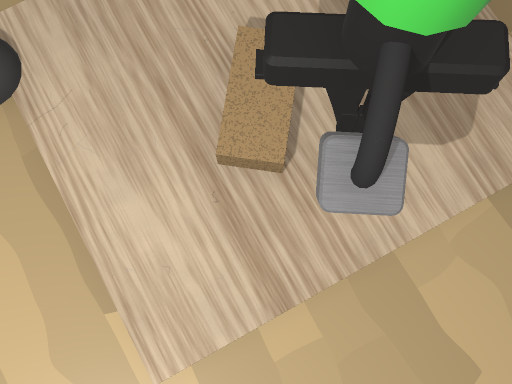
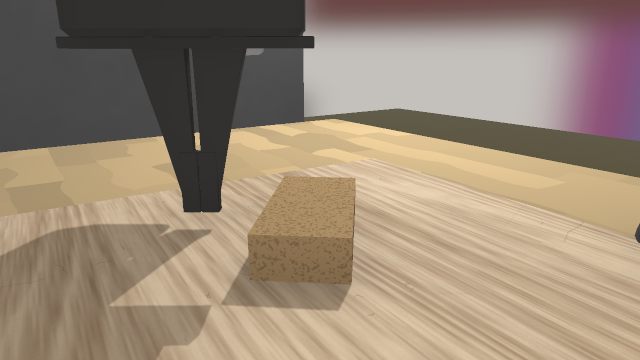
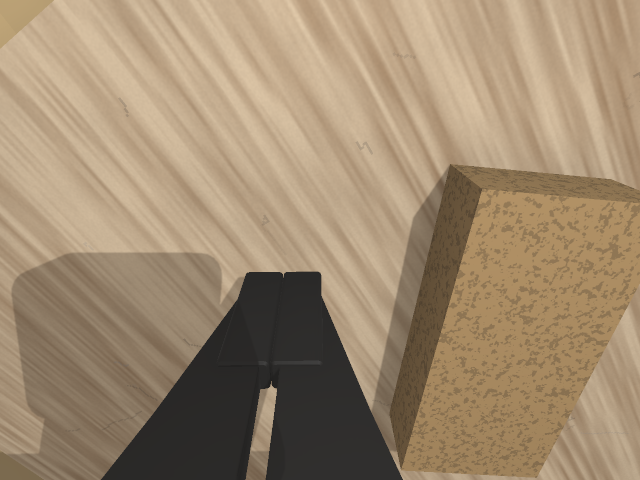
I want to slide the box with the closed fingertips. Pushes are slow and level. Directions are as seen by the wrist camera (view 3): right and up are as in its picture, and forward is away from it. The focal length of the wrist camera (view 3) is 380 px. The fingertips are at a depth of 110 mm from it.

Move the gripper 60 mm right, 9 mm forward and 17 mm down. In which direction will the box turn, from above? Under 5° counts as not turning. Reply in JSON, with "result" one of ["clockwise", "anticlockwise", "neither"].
{"result": "neither"}
